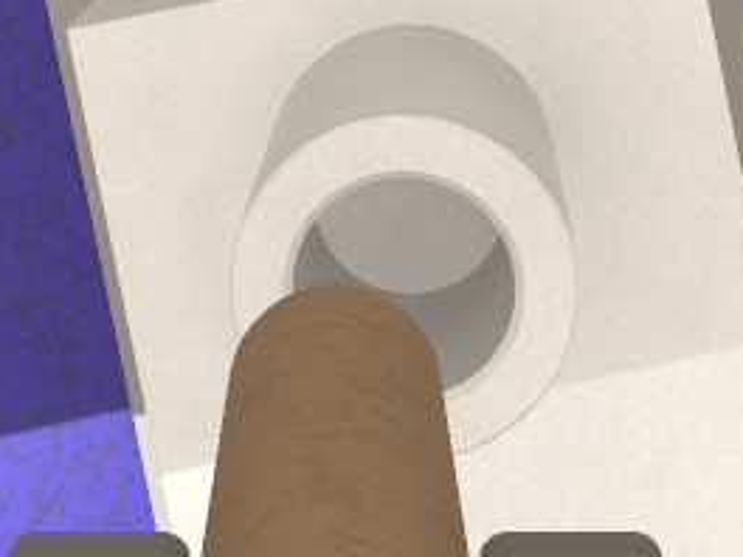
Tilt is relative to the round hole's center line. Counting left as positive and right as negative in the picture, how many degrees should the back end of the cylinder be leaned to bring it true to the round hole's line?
2°

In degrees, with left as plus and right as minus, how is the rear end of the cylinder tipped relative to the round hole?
-2°

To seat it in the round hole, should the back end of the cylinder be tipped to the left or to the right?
left

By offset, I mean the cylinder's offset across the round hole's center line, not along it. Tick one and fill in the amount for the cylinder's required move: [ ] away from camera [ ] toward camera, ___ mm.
Toward camera, 2.2 mm

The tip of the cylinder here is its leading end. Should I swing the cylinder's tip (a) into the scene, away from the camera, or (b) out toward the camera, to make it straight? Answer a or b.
b

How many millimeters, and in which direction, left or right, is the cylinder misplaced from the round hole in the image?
4.7 mm, left

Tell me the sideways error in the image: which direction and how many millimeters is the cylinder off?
Left, 4.7 mm
